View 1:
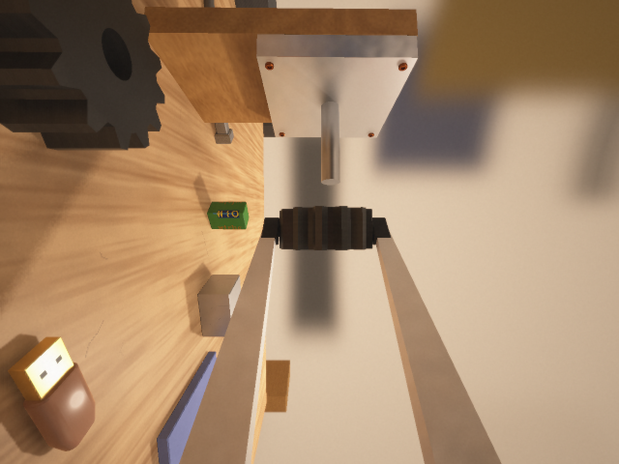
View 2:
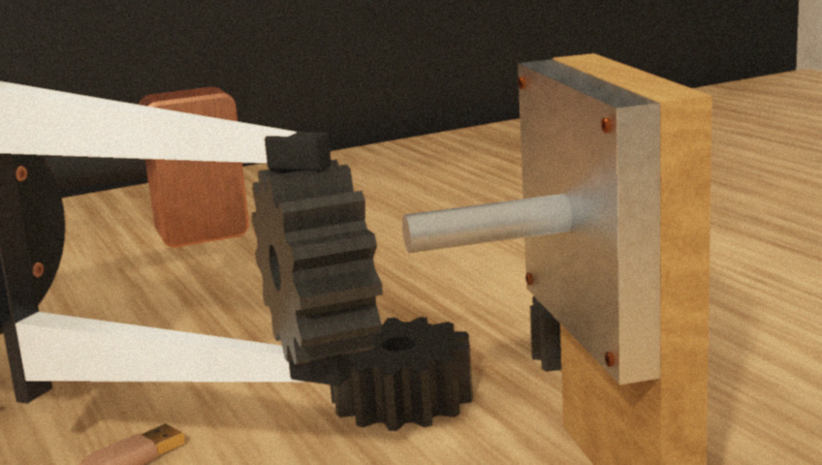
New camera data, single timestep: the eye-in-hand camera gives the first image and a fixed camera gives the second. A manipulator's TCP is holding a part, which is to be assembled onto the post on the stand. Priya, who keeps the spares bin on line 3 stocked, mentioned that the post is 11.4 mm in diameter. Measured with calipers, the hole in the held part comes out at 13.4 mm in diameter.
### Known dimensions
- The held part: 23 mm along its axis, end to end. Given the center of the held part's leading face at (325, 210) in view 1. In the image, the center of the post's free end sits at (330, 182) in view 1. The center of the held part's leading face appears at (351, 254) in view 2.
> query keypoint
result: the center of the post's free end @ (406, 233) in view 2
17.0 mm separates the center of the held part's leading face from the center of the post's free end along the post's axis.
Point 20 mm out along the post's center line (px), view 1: (331, 214)
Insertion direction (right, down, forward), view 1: [0.00, -0.99, 0.14]
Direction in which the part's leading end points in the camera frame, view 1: [0.00, -1.00, 0.02]
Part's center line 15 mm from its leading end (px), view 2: (300, 263)
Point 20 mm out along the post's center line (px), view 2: (338, 242)
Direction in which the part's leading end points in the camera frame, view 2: [0.94, -0.16, 0.31]
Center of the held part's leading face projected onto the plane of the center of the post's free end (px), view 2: (409, 246)
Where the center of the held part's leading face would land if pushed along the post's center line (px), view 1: (325, 183)
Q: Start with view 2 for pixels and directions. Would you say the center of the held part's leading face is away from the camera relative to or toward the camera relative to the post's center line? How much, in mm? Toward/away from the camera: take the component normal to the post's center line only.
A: 1.4 mm toward
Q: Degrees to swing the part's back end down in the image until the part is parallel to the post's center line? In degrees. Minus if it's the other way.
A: -2
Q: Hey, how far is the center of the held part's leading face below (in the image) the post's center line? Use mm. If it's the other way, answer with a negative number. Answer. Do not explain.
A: 3.8
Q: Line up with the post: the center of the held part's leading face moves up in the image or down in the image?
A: Up
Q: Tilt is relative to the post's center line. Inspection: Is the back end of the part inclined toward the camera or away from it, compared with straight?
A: The back end is inclined 7° toward the camera.
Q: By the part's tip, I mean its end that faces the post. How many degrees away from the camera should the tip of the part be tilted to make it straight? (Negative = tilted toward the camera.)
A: -7°
